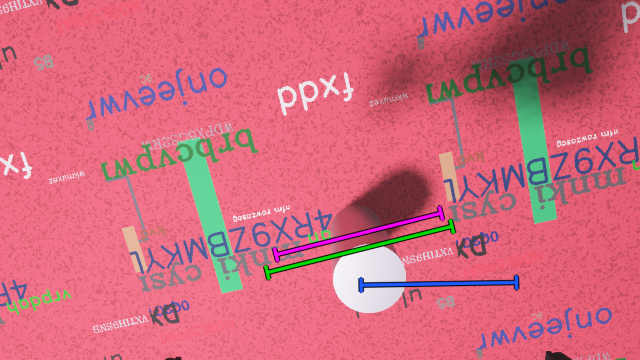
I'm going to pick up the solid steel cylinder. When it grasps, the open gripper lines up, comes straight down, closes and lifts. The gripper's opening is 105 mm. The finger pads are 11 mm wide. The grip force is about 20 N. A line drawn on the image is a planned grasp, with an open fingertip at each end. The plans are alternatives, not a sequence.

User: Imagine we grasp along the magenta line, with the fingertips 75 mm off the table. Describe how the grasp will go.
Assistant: It slips out as the fingers close.

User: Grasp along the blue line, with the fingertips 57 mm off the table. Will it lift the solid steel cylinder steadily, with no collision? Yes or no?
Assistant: No
